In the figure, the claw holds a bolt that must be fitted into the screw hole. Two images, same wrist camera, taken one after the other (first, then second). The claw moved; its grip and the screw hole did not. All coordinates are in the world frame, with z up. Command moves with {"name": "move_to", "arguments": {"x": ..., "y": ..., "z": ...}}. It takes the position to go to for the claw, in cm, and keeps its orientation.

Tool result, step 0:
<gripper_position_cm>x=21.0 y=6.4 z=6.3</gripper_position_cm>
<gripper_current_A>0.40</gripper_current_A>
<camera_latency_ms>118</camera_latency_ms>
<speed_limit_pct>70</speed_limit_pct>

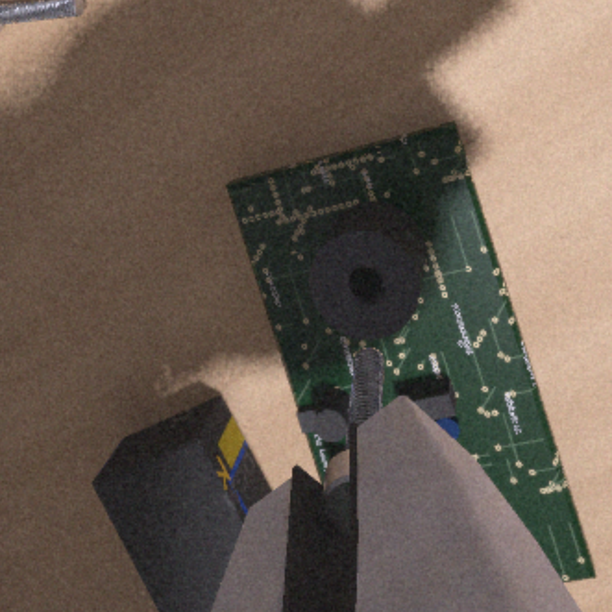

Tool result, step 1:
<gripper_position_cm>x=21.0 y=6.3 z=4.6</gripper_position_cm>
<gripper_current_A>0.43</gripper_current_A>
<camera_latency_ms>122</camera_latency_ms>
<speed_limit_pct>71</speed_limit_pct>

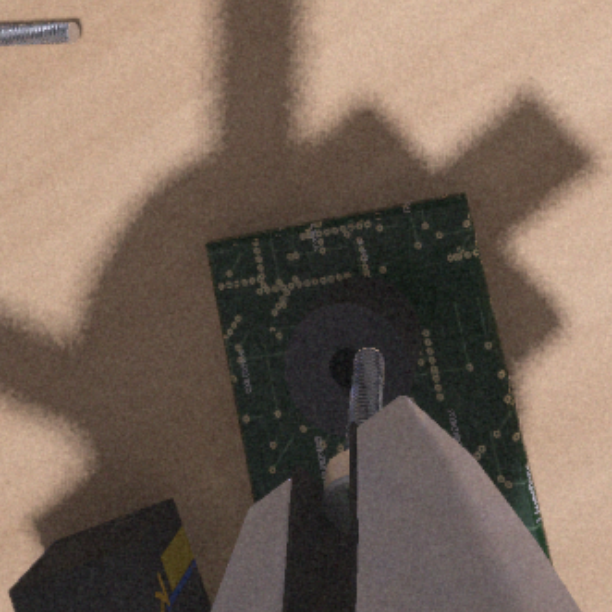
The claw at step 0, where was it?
x=21.0 y=6.4 z=6.3
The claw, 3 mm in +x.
{"name": "move_to", "arguments": {"x": 21.3, "y": 6.3, "z": 4.6}}
